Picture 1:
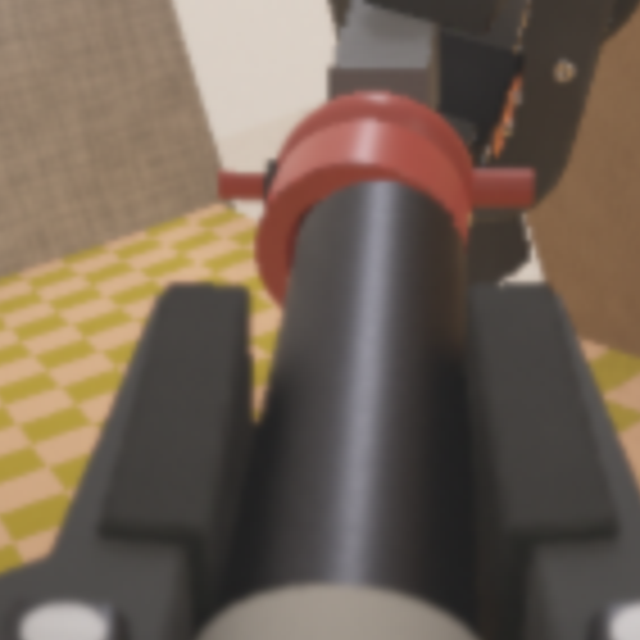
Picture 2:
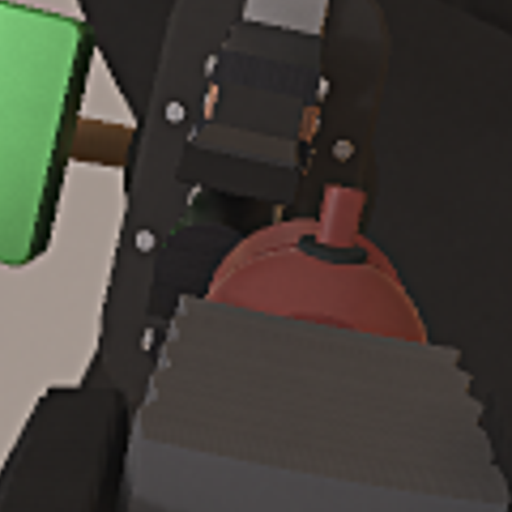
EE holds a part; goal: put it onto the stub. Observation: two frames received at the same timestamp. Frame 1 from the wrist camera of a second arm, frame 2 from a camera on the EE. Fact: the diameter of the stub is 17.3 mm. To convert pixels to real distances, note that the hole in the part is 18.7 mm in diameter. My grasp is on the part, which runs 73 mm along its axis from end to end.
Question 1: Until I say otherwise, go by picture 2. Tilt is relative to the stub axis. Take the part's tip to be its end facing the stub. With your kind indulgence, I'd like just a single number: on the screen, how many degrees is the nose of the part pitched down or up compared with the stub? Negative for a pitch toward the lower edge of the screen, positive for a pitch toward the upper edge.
+2°
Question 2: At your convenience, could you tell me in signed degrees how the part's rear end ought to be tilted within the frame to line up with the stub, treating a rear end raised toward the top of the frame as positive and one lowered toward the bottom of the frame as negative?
+2°
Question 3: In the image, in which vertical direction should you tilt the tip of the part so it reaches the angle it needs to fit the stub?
Down
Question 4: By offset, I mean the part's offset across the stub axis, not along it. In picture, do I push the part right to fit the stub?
No
